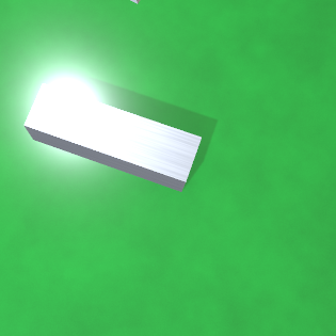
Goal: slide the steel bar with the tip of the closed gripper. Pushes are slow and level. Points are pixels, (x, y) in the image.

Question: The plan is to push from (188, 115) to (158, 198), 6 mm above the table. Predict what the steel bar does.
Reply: It slides, and turns clockwise by about 45° (seen from above).
